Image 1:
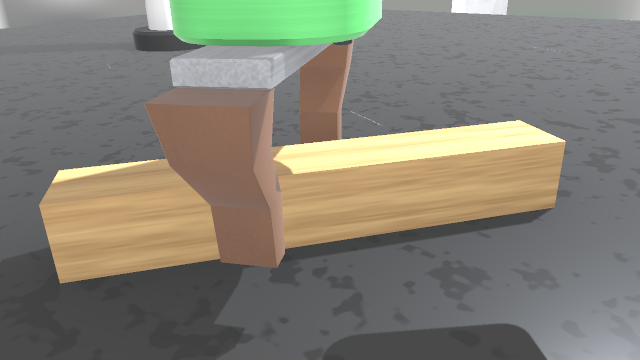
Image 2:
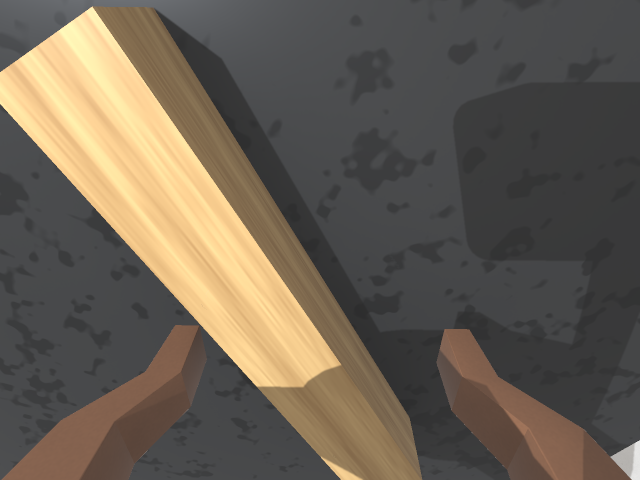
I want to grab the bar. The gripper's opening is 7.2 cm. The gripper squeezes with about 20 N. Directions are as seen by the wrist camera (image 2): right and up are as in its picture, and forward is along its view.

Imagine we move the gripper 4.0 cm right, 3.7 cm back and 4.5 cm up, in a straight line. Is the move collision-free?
No.
